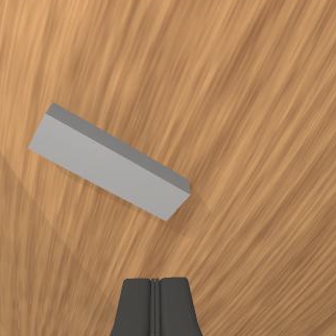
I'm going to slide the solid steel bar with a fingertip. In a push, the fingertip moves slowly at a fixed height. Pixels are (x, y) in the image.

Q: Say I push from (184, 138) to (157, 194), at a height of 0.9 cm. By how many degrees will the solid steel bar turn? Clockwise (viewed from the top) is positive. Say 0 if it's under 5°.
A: 28
